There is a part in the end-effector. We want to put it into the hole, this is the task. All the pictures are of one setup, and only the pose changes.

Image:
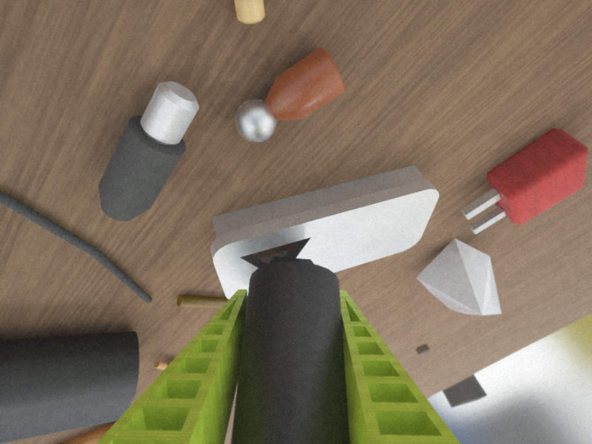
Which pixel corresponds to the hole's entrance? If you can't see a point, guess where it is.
(277, 259)

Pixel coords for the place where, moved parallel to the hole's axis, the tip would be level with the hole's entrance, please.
(289, 258)

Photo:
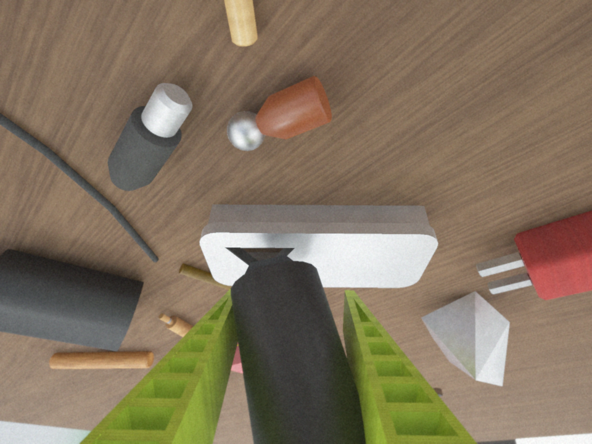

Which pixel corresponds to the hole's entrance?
(261, 258)

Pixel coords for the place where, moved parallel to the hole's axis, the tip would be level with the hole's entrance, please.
(269, 252)

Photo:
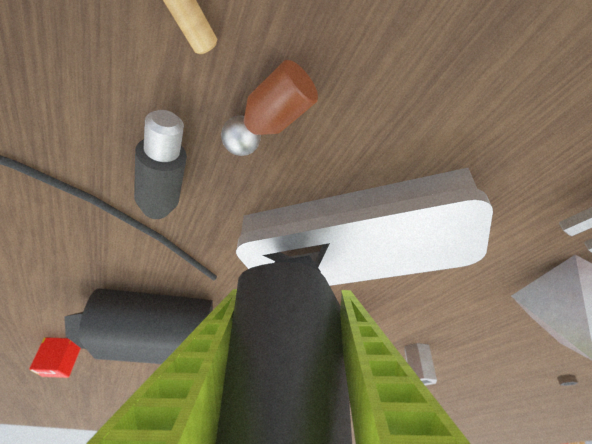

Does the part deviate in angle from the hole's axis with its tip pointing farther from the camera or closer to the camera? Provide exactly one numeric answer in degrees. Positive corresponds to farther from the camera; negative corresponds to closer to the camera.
0

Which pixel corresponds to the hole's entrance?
(301, 259)

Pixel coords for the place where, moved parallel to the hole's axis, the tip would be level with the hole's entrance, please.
(295, 258)

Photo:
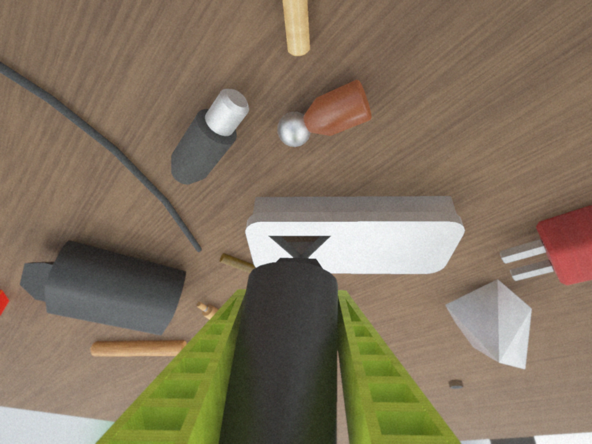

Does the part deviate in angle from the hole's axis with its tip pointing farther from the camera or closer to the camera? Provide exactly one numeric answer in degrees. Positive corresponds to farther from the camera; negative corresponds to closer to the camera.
0

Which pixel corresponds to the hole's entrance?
(300, 246)

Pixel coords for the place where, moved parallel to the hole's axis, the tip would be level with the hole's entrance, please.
(300, 229)

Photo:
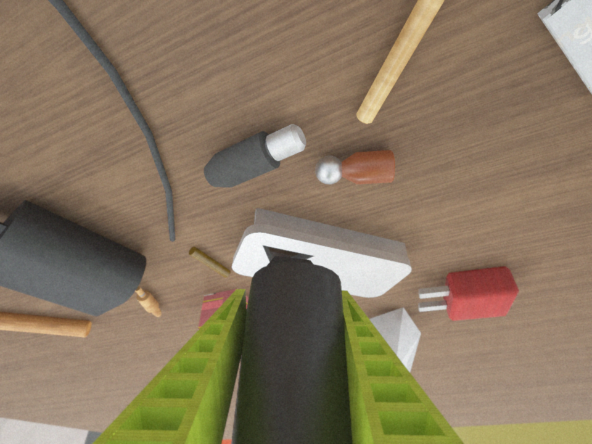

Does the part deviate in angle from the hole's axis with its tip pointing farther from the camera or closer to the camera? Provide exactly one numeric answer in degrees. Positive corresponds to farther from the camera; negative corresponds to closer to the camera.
0

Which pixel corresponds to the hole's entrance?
(283, 258)

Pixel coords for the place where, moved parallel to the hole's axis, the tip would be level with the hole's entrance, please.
(291, 217)

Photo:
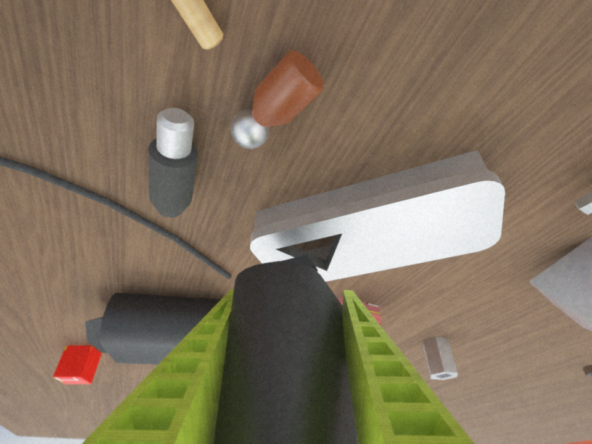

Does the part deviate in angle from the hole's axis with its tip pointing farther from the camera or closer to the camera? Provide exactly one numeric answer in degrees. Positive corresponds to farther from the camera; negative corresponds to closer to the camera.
0

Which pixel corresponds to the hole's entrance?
(314, 252)

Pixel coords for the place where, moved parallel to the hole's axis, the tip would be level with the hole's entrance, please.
(294, 253)

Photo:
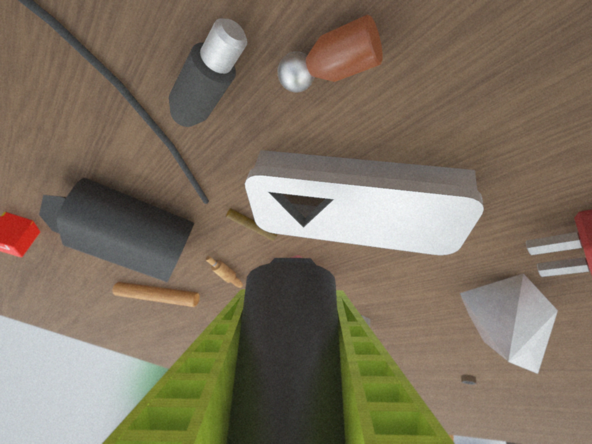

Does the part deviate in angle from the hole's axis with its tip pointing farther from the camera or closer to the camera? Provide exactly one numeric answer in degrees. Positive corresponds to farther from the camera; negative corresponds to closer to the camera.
6

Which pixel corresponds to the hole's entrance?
(301, 207)

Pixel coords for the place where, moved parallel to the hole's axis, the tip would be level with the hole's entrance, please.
(304, 212)
